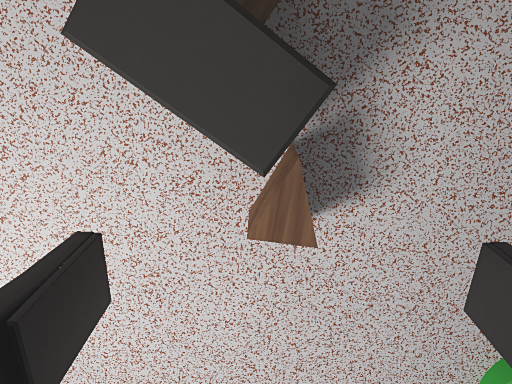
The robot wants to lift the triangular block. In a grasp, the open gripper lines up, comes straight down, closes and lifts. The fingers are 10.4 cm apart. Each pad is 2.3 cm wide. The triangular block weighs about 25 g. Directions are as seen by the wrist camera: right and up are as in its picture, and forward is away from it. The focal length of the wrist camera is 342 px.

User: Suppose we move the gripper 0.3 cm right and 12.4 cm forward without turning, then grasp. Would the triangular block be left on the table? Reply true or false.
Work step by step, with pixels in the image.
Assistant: Open fingertips: (195, 225) and (356, 229)
Their height above the table: 1.3 cm
Way in: clear.
The fingers overlap it by 2.7 cm from their tips.
Width at the pads: 4.0 cm
Once gripped, the pads press on it head-on.
Weight: about 25 g
Center of mass: (285, 203), 1.5 cm horizontally from the middle of where it's gripped
The pads can hold that.
Answer: false
